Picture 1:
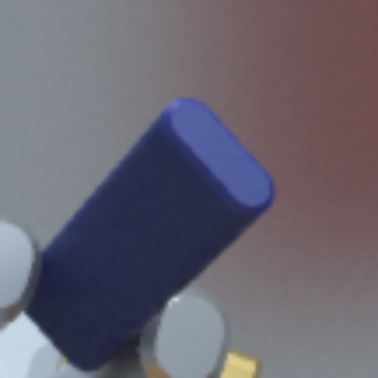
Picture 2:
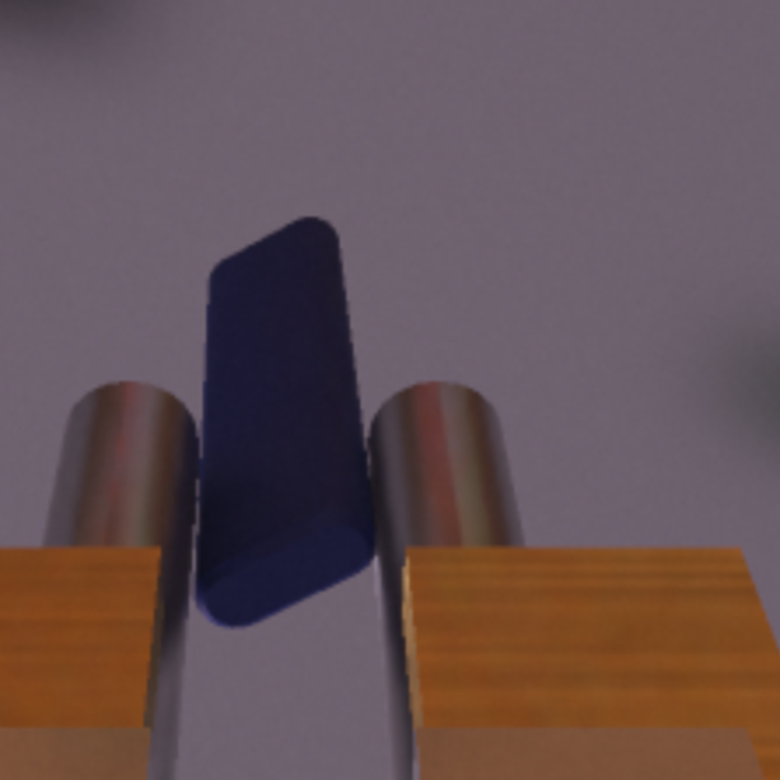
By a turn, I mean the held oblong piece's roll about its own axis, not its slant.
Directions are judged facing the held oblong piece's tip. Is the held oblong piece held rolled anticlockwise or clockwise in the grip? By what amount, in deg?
30.0° clockwise
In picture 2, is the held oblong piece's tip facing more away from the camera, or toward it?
away
